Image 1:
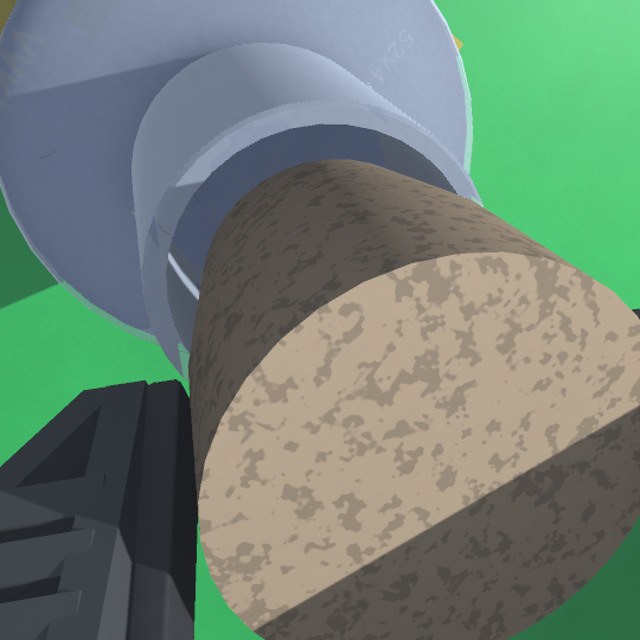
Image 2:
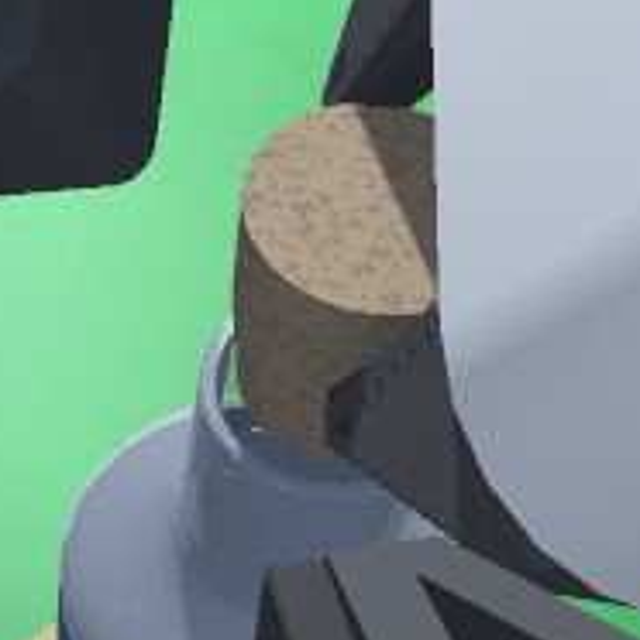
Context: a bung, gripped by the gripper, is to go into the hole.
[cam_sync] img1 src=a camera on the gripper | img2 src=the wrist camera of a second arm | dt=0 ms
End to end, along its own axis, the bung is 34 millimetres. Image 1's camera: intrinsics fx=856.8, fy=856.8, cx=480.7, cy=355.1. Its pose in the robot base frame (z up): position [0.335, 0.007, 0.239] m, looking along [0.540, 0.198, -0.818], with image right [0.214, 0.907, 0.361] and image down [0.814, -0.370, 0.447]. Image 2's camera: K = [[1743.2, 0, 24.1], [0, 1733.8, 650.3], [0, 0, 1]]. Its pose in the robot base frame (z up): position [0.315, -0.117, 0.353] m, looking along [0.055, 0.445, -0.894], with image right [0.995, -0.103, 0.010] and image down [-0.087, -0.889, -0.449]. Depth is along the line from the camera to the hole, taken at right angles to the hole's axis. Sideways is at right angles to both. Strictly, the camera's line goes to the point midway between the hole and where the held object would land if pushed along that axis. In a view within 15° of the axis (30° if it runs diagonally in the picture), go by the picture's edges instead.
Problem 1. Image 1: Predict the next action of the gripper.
It's lined up and straight, so push it straight in.
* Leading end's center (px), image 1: [334, 284]
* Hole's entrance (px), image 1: [330, 279]
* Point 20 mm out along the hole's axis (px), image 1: [385, 375]
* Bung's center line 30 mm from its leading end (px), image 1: [435, 451]
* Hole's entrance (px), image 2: [328, 387]
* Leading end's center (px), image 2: [330, 380]
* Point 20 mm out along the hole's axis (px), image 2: [355, 292]
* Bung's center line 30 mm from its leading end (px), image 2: [372, 228]
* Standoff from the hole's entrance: 0.0014 m
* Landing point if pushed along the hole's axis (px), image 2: [328, 386]
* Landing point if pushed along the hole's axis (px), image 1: [331, 279]
